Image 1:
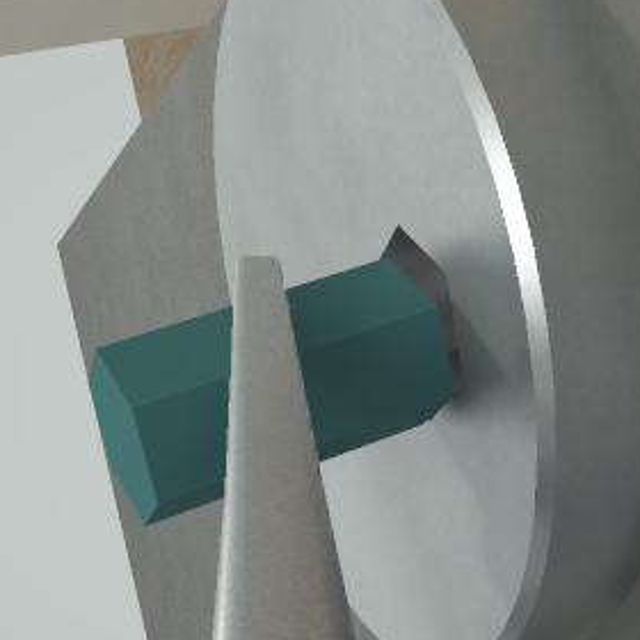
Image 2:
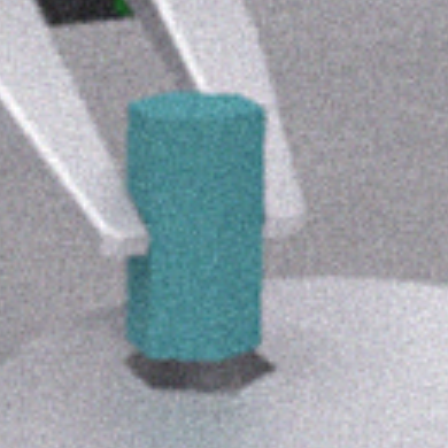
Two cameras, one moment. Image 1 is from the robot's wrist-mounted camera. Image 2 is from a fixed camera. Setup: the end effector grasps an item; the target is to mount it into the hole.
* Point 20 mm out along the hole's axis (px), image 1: (243, 363)

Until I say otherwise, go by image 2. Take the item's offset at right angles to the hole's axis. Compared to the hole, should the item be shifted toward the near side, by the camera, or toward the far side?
Toward the near side, 2.3 mm.

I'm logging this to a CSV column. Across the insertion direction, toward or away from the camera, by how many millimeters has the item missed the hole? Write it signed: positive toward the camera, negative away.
-2.3
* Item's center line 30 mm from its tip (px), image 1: (149, 429)
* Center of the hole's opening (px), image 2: (198, 364)

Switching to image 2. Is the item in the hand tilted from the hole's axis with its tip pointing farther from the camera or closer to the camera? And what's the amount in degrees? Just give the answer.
Closer, 6 degrees

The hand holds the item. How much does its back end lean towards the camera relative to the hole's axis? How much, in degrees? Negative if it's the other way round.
-6
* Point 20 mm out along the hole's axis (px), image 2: (202, 227)

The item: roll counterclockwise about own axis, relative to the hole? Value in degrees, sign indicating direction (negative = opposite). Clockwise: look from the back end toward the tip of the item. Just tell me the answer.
-4
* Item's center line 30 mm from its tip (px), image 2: (196, 128)
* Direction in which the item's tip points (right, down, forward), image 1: [0.91, -0.30, 0.29]
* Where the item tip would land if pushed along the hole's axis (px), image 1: (424, 338)
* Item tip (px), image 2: (193, 342)
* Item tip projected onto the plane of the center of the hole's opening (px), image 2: (192, 357)
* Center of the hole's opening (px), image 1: (414, 324)
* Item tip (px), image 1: (405, 342)

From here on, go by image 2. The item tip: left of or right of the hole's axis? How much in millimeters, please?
Left, 0.8 mm

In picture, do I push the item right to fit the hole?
Yes

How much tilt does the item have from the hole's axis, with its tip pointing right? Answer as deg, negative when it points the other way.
1

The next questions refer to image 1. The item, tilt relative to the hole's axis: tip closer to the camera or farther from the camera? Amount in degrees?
Farther, 3 degrees
